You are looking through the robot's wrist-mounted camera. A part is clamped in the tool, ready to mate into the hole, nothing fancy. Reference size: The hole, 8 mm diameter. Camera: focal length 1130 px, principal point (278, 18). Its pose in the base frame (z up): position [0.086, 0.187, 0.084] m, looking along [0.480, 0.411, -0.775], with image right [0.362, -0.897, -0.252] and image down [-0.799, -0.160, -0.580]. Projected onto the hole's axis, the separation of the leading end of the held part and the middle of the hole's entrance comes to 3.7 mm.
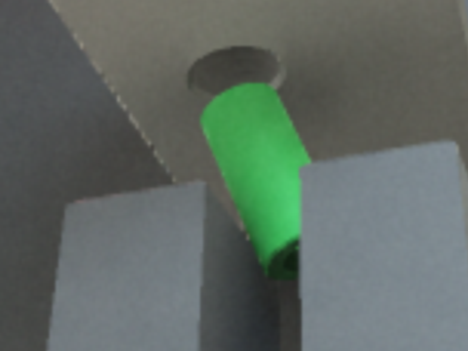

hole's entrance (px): (236, 76)
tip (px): (239, 110)
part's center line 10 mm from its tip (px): (281, 201)
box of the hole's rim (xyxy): [192, 49, 279, 101]
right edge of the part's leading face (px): (277, 96)
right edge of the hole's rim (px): (279, 71)
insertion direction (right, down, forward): [-0.12, -0.77, 0.62]
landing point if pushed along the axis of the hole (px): (235, 76)
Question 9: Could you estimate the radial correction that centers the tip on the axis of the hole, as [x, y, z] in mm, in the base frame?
[0.0, -0.1, 0.0]
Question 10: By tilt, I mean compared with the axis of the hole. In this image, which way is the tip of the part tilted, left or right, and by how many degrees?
Left, 15 degrees
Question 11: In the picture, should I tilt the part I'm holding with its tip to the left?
No
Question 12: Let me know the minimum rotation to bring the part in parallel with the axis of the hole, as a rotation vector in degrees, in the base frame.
[-1, 2, -15]
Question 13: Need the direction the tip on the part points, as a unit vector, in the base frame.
[0.72, 0.69, 0.04]
